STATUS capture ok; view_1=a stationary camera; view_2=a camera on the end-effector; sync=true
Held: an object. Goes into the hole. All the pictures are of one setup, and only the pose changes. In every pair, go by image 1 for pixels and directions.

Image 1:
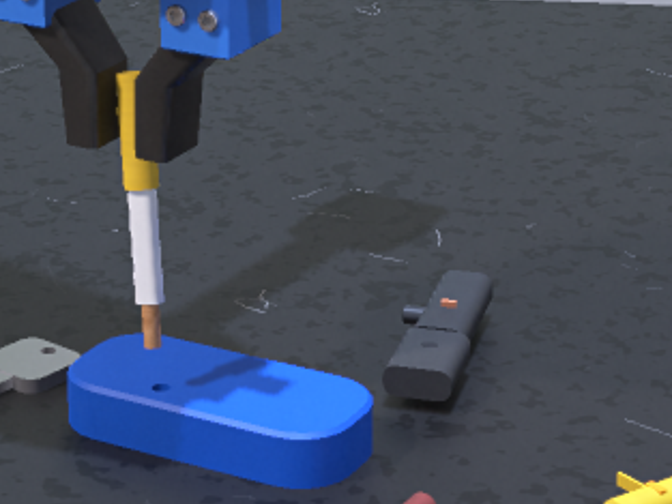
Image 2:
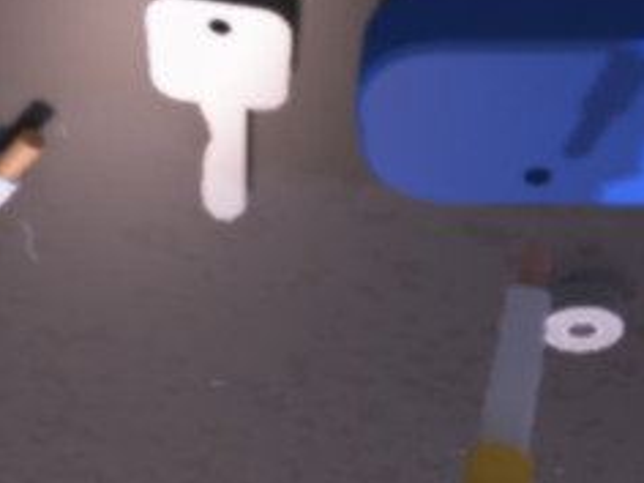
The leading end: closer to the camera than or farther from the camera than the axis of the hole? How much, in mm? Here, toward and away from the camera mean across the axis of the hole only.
2 mm closer
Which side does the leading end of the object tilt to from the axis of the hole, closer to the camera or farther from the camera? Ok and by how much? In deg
12° closer
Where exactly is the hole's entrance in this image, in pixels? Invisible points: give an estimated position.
[161, 387]
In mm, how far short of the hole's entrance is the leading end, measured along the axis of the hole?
11 mm

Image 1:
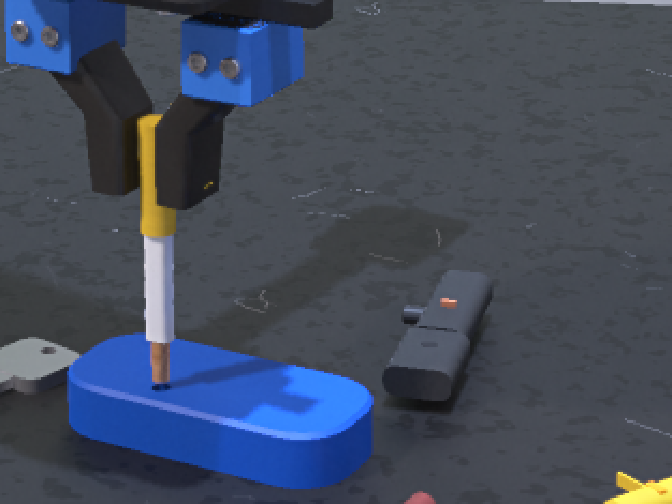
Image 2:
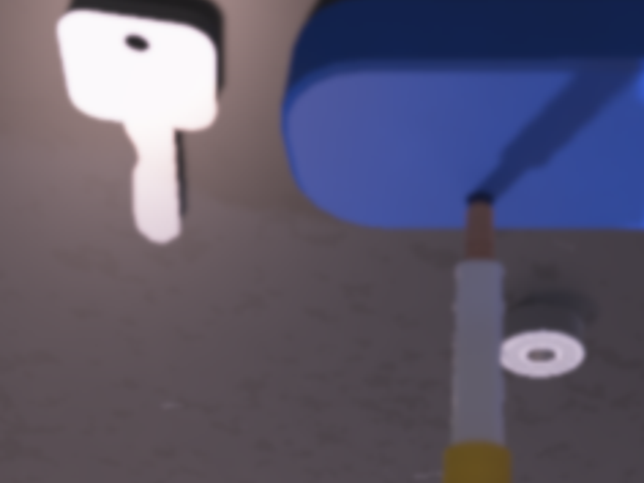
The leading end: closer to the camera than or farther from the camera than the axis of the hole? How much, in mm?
0 mm
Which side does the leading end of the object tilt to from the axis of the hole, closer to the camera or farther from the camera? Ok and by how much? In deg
0°
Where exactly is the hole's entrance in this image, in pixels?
[161, 387]
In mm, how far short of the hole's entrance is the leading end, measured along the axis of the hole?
2 mm

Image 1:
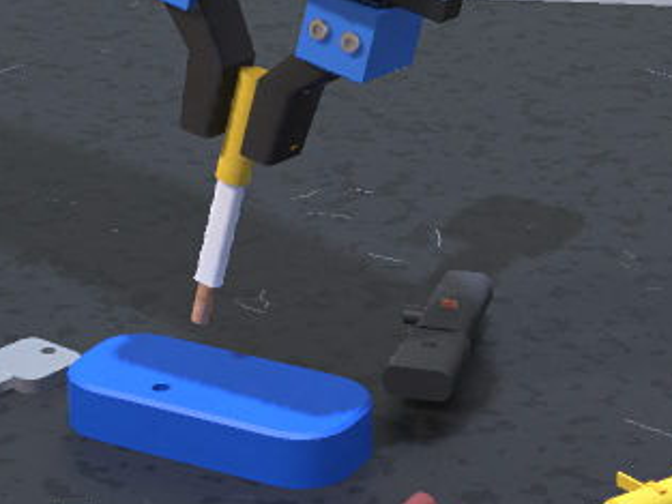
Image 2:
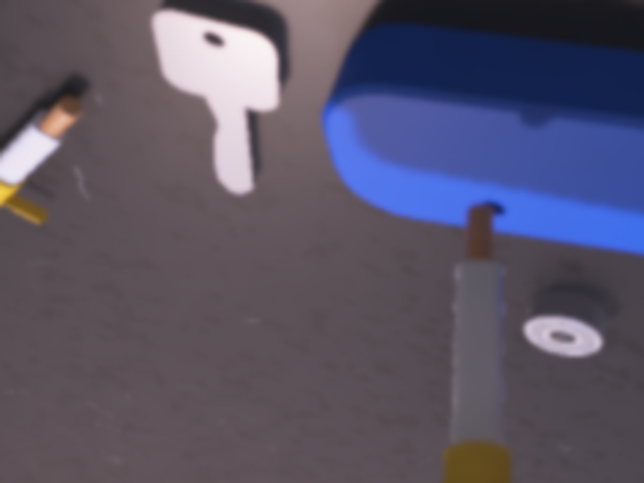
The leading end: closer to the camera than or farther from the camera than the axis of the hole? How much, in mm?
13 mm farther
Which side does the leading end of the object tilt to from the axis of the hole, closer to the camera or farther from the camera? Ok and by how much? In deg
2° farther
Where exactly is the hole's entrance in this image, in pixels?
[161, 387]
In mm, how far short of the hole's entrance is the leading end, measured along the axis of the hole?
11 mm

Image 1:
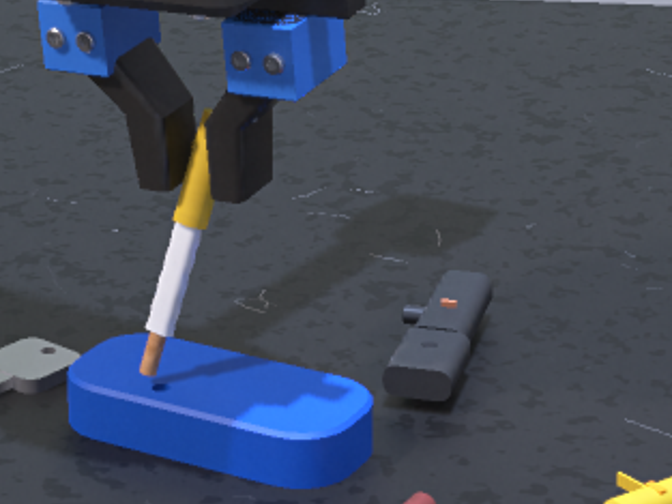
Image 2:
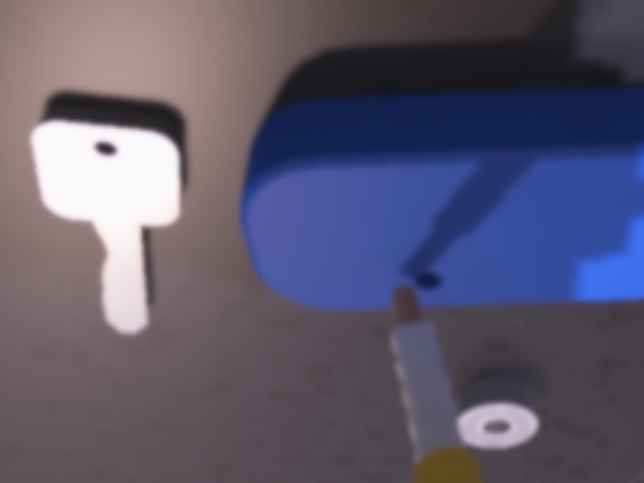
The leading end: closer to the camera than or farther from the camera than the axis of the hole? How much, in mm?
2 mm farther
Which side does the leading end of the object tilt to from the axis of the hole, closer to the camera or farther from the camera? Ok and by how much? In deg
9° closer
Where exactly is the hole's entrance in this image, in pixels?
[161, 387]
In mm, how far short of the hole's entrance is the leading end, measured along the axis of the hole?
3 mm

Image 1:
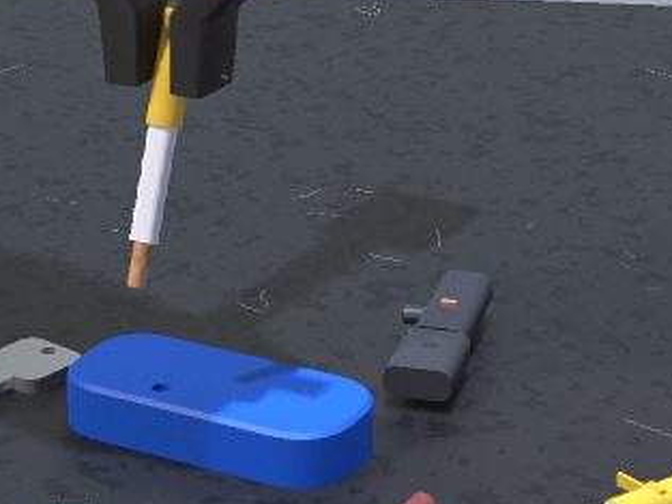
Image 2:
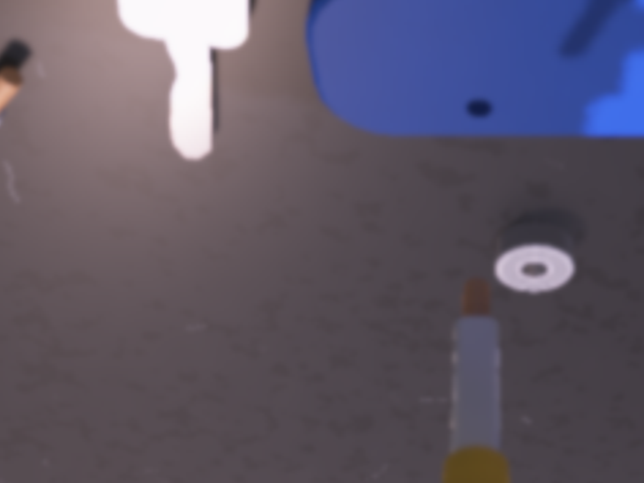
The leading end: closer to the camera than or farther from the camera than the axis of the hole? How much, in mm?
8 mm closer
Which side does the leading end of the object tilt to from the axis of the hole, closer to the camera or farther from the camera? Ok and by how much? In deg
17° closer
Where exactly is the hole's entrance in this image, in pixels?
[161, 387]
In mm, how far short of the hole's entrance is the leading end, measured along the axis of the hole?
28 mm

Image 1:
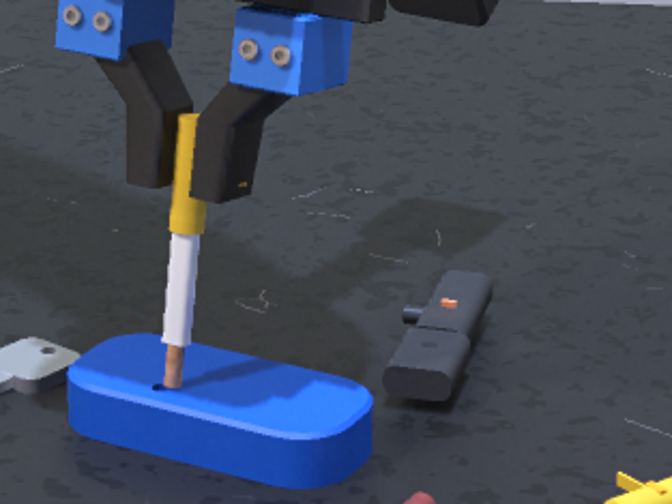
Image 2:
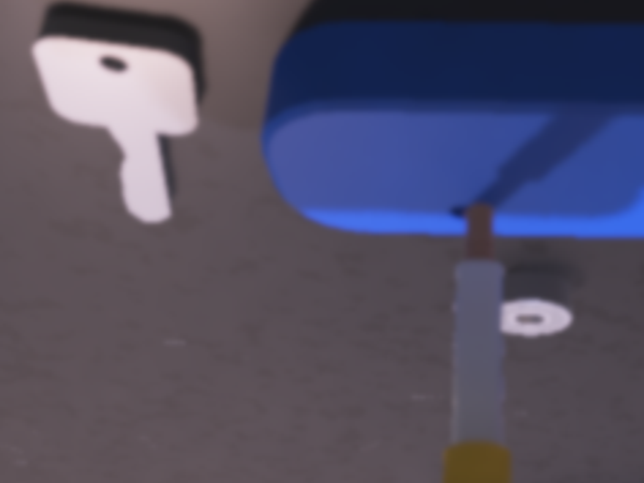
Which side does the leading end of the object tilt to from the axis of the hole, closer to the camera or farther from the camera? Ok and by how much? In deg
8° closer
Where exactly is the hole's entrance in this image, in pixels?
[161, 387]
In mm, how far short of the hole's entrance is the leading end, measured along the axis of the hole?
0 mm
